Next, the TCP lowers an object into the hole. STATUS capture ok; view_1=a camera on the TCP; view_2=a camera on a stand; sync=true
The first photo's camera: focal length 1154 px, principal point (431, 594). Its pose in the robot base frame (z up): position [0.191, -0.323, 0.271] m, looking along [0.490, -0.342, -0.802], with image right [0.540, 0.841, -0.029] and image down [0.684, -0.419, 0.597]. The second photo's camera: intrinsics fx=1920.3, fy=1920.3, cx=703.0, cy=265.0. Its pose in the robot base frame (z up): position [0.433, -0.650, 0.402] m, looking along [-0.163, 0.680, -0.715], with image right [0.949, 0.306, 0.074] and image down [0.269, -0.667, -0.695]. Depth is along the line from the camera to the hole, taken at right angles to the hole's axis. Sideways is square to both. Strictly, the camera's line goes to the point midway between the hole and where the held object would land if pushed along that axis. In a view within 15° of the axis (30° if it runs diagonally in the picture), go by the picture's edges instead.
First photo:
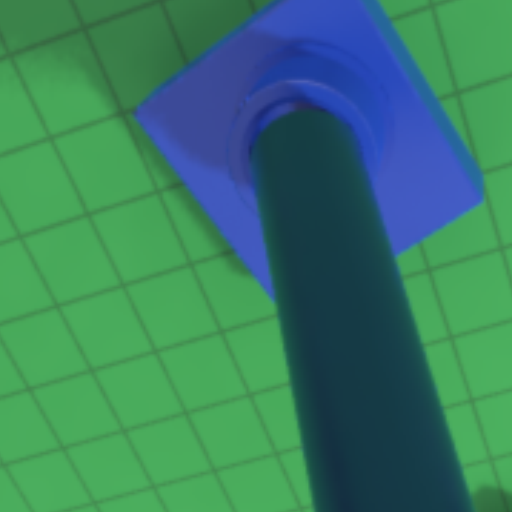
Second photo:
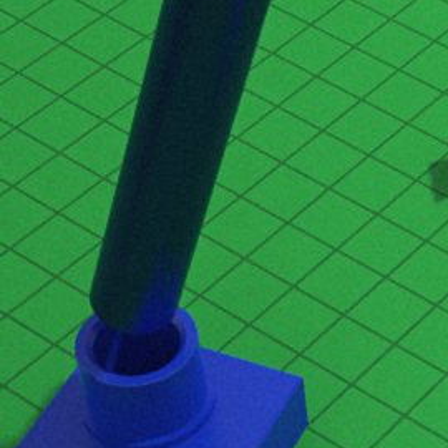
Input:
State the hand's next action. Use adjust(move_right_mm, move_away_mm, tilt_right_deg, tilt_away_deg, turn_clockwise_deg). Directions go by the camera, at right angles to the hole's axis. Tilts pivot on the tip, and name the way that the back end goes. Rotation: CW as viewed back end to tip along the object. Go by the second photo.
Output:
adjust(-1.3, -3.1, -16, 7, 0)
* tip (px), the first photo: (306, 164)
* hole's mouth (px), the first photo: (302, 161)
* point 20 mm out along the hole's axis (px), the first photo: (289, 194)
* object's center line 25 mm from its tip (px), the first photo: (325, 237)
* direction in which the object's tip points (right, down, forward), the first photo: [-0.19, -0.74, 0.65]
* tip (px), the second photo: (133, 300)
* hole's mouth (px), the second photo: (136, 339)
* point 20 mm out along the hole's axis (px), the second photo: (124, 283)
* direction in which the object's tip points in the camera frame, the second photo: [-0.37, 0.63, 0.68]
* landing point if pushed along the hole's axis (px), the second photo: (139, 329)
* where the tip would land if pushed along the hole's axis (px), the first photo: (313, 147)
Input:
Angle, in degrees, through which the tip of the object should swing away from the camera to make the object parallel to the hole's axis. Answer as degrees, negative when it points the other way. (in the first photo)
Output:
6
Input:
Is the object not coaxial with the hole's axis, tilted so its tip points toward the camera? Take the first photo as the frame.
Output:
yes
